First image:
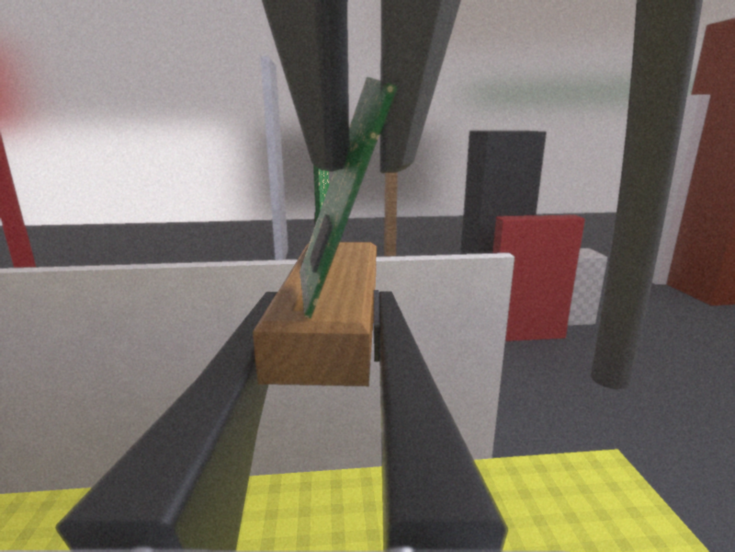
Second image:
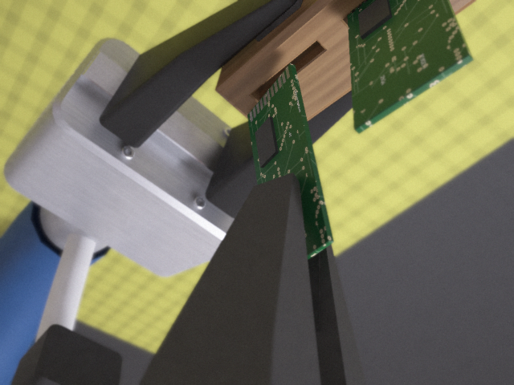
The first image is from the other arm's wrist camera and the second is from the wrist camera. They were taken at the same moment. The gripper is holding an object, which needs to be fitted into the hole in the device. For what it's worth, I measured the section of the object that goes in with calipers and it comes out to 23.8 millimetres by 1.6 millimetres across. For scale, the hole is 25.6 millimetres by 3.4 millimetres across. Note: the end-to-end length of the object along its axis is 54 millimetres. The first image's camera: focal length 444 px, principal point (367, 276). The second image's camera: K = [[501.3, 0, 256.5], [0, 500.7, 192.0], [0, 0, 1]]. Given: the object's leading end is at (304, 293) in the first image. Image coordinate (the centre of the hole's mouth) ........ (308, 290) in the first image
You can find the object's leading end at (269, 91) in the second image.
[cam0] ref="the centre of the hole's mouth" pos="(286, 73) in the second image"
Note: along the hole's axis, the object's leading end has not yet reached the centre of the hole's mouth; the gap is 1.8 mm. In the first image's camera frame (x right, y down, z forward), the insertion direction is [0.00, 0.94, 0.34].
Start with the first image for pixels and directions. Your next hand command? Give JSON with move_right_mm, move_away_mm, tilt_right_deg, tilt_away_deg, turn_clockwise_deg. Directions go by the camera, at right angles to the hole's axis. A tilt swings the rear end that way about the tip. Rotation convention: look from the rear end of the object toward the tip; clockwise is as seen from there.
{"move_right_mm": 1.0, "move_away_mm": 6.6, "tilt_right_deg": -20, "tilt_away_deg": 7, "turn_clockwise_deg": 14}
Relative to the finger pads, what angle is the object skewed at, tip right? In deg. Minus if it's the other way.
-21
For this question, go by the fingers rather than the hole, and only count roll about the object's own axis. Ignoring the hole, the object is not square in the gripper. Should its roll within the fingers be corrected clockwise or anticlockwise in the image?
Clockwise
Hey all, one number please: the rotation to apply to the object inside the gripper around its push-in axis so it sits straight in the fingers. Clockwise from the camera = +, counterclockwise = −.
31°
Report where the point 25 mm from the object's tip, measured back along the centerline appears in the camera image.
(336, 204)
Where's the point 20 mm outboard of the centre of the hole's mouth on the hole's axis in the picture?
(304, 218)
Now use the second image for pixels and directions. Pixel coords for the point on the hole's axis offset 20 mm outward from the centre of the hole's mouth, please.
(281, 113)
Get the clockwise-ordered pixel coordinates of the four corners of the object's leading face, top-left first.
(290, 62), (294, 64), (251, 115), (247, 114)
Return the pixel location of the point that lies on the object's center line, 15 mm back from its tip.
(277, 132)
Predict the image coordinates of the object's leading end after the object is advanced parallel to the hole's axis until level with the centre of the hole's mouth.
(270, 87)
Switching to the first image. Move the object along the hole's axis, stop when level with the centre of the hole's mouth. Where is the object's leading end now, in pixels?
(305, 300)
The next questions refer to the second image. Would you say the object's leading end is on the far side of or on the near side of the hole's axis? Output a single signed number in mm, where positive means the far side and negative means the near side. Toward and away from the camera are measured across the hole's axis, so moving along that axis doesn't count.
5.3
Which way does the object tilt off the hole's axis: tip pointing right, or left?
Left
